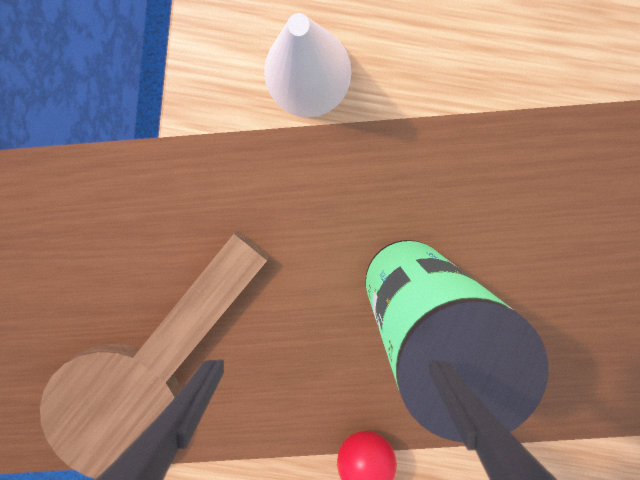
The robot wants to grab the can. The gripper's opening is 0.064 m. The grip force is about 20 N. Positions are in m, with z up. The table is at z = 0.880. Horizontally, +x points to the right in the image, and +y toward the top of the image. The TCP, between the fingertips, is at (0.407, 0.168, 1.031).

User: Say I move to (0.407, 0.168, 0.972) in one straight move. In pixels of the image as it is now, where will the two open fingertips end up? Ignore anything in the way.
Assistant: (254, 307) and (398, 307)

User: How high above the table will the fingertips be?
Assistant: 0.092 m

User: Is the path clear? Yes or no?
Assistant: No
